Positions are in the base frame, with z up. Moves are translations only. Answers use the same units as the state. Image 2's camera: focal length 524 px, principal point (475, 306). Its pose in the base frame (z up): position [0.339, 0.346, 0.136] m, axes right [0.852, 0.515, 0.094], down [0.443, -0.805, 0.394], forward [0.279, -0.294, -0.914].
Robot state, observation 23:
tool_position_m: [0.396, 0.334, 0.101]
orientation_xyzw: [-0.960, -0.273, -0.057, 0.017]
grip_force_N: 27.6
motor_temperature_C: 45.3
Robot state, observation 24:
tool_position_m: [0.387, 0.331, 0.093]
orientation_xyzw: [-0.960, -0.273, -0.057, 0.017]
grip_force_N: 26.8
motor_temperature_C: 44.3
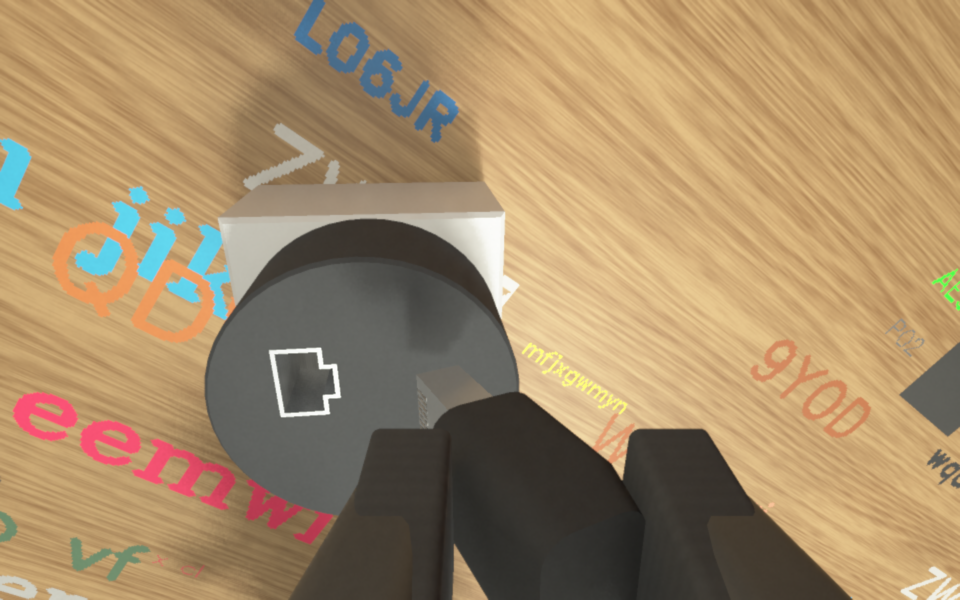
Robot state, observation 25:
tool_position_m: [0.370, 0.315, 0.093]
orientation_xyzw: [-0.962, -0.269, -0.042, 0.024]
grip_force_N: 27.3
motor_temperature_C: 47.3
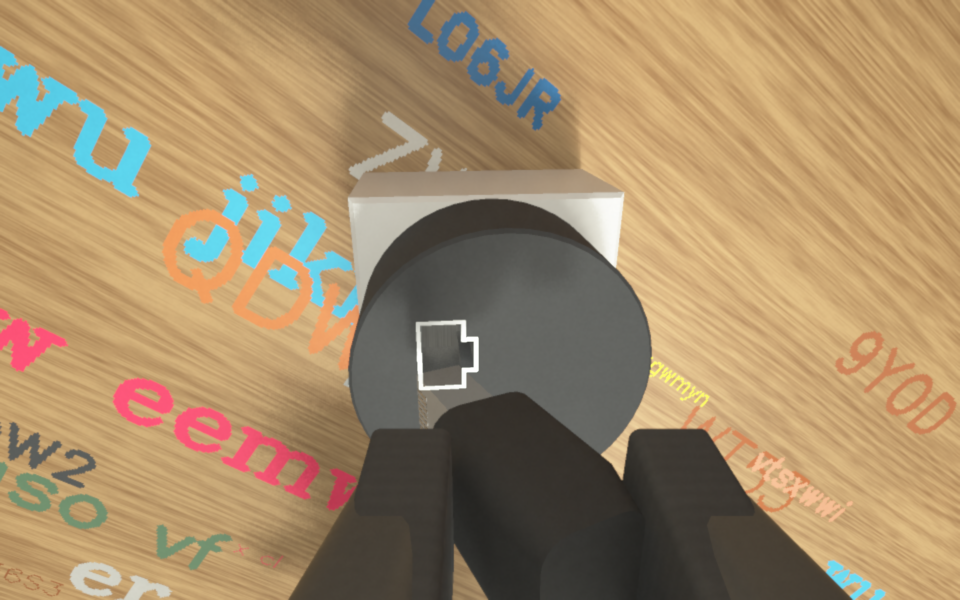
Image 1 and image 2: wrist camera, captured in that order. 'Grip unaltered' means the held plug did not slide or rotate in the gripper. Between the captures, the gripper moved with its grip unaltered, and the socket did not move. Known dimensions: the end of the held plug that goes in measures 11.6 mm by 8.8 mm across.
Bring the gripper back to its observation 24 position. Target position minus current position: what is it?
[0.017, 0.016, 0.000]
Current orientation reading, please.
[-0.962, -0.269, -0.042, 0.024]
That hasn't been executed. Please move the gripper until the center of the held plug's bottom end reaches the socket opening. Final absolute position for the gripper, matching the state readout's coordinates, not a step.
[0.370, 0.316, 0.080]
